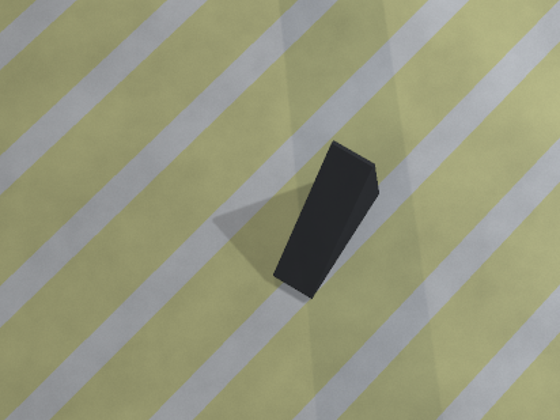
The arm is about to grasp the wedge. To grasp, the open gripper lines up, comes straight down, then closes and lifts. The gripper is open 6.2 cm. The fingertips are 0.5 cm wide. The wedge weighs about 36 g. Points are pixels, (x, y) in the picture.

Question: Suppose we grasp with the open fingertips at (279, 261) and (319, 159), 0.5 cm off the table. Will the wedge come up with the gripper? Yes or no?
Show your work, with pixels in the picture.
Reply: Way in: a finger hits the wedge at (282, 262).
Answer: No
